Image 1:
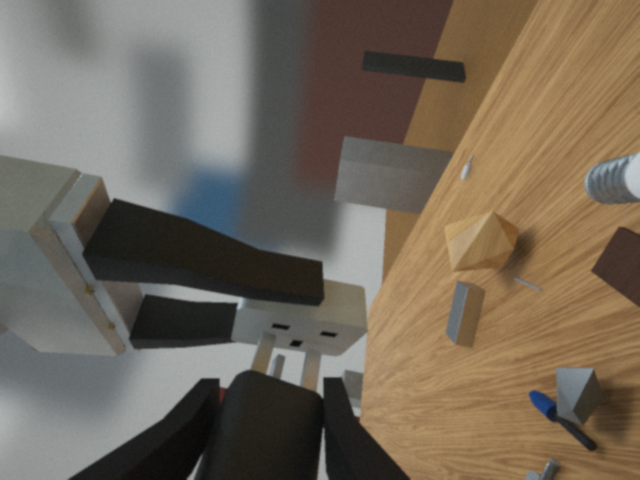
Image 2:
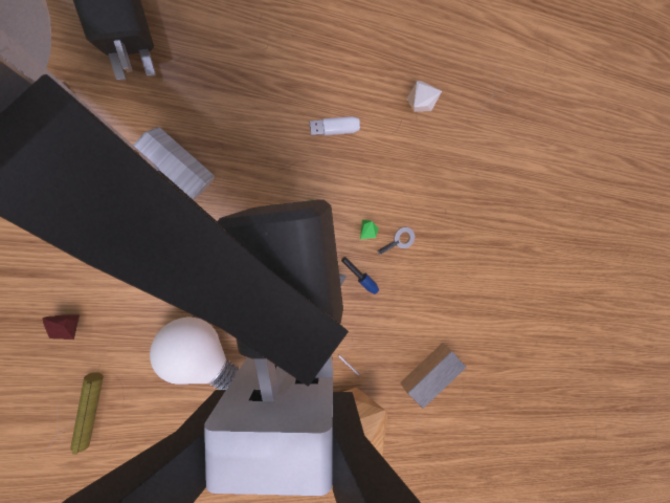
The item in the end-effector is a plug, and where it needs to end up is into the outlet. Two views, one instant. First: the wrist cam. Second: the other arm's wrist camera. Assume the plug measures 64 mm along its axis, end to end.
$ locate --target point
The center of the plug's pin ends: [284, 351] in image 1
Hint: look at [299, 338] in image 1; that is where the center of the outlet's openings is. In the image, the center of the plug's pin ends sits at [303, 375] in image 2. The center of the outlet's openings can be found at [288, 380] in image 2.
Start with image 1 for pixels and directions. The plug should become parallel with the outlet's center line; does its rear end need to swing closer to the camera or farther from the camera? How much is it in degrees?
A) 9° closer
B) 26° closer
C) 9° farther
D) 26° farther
C
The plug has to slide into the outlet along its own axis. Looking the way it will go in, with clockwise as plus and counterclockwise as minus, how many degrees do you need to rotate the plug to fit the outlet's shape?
-7°
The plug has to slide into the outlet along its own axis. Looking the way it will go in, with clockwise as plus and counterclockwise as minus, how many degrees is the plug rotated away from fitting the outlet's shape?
+7°
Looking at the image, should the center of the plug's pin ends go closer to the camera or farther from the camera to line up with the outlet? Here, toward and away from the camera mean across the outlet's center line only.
closer
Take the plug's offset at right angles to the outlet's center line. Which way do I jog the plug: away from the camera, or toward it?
toward
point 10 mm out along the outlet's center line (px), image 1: [298, 360]
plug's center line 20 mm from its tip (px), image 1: [273, 396]
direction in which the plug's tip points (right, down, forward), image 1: [0.15, -0.64, 0.75]
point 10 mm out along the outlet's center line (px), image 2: [288, 356]
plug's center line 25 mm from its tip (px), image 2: [294, 315]
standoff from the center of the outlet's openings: 4.8 mm
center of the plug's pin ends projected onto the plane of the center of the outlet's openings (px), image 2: [303, 387]
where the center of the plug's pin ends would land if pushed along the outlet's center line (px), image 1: [285, 341]
